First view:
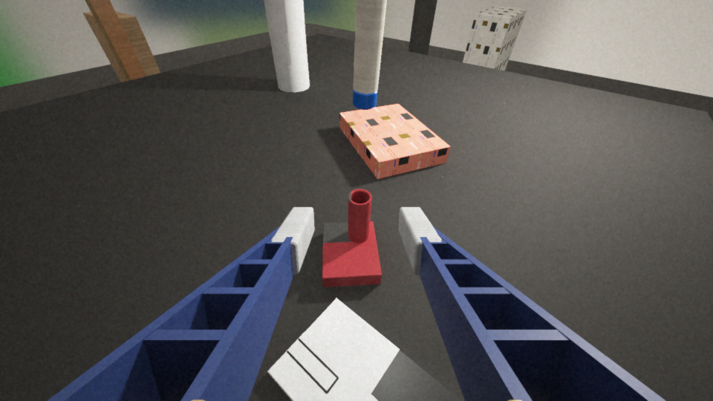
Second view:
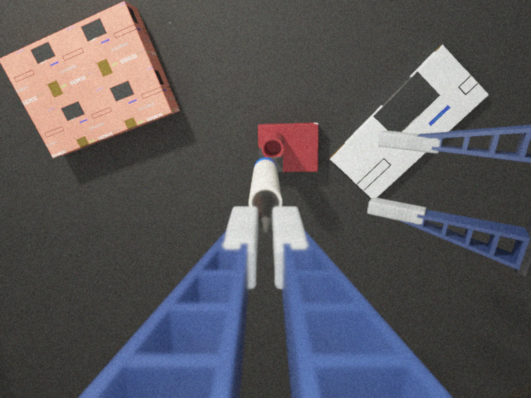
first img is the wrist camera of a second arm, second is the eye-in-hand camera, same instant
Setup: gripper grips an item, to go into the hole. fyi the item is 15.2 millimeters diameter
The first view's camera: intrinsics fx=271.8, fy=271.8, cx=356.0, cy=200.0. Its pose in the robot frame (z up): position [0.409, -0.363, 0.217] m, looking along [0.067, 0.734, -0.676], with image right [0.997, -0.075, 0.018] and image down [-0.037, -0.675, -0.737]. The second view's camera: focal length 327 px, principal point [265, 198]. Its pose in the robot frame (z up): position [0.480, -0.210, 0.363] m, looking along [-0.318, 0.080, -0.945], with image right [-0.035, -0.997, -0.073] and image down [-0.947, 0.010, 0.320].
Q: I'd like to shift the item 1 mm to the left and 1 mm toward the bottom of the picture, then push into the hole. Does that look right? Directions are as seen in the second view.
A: No. That move goes the wrong way. Tilt the item's rear end 4° to the left, pivoting on its leading end. Shift the item 1 mm to the right and 1 mm toward the bottom of the picture. Then guide it straight in.
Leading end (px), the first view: [364, 104]
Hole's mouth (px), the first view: [359, 196]
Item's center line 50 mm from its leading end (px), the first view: [370, 13]
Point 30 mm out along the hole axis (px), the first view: [360, 167]
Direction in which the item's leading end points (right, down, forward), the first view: [-0.04, 0.69, 0.73]
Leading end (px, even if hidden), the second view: [265, 168]
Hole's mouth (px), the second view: [272, 149]
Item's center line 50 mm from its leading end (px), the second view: [265, 187]
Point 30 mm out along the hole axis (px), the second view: [270, 155]
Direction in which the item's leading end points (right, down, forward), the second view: [0.00, -0.30, 0.95]
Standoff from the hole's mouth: 79 mm
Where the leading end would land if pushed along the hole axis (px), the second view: [271, 148]
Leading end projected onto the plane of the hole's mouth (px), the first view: [360, 195]

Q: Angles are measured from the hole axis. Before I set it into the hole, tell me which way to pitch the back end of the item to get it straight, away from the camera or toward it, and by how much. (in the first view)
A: Away from the camera by 4°

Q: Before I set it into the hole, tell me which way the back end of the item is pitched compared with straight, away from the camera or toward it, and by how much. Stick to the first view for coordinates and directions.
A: Toward the camera by 4°

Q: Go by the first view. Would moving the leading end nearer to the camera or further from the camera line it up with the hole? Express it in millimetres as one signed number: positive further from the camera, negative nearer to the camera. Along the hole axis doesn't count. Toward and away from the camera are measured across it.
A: -1

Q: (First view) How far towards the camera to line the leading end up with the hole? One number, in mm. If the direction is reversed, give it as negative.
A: +1
